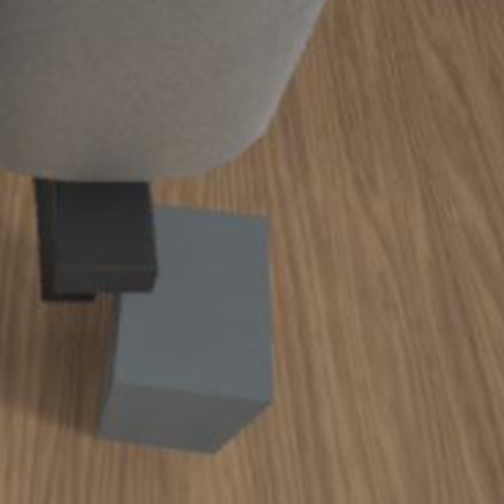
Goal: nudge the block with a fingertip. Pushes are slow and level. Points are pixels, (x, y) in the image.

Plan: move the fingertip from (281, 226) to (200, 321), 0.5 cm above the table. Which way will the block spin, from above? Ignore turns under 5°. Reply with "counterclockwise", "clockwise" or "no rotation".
no rotation
